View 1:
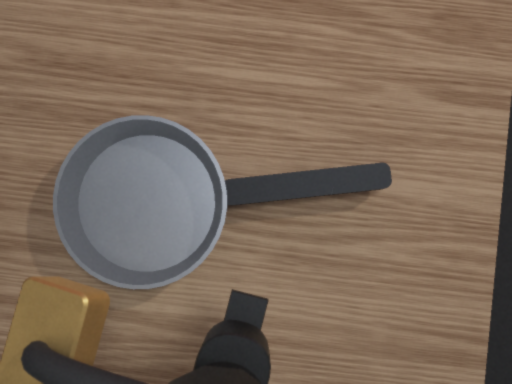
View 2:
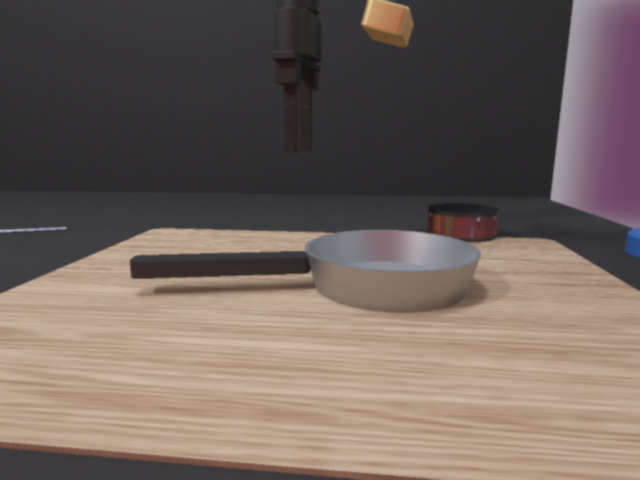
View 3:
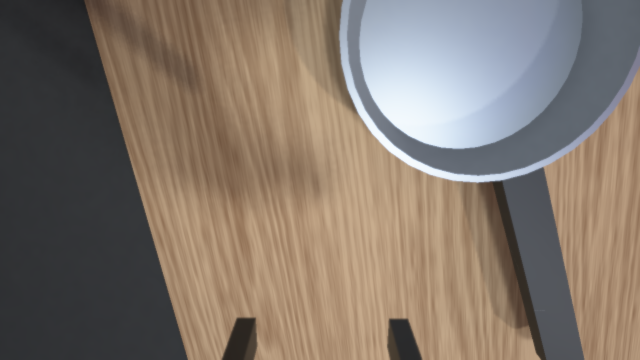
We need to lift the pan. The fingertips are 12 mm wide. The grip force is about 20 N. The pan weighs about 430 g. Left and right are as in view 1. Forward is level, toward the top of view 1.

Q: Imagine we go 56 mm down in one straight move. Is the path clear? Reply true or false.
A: true
